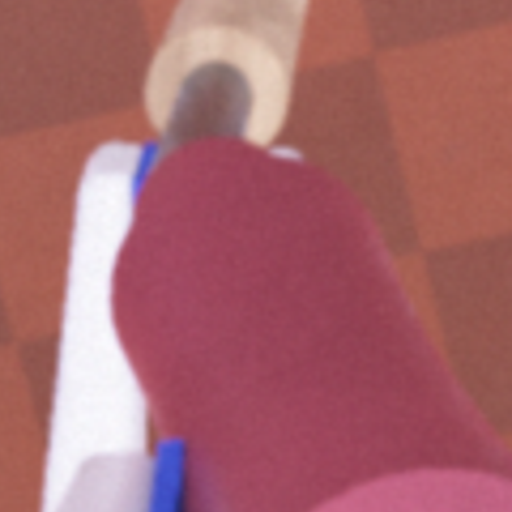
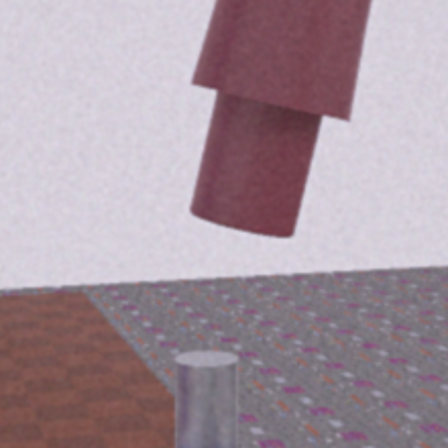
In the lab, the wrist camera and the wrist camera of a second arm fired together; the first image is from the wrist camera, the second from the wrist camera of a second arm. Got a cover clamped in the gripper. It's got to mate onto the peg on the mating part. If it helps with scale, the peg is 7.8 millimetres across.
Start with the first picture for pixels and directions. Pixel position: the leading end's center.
(217, 217)
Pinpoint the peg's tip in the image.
(179, 217)
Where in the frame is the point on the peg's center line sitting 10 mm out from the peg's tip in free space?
(167, 255)
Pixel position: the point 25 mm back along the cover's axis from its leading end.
(271, 336)
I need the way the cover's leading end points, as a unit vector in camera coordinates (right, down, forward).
[-0.25, -0.21, 0.95]
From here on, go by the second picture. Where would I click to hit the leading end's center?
(241, 224)
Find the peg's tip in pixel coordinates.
(206, 358)
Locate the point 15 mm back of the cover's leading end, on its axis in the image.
(268, 108)
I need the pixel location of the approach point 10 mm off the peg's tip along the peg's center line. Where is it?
(206, 278)
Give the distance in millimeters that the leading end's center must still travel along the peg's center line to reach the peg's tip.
16 mm
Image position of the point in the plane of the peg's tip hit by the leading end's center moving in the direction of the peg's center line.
(241, 347)
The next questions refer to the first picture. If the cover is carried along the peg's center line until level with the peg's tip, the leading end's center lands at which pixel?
(232, 158)
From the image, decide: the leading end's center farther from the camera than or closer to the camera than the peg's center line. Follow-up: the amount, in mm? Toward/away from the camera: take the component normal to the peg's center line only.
6 mm closer
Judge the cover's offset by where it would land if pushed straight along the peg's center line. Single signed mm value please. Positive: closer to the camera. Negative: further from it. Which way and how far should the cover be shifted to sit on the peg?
-6
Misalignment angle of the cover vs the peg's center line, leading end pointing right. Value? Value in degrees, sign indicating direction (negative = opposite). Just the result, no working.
-13.0
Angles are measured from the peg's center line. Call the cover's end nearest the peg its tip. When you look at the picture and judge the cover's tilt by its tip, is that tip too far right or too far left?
The tip is too far left.
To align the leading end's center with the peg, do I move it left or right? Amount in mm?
3 mm left
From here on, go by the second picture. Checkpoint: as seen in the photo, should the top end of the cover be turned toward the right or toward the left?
left
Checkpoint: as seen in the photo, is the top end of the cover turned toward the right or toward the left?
right
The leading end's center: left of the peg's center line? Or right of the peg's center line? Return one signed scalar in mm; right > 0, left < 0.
4
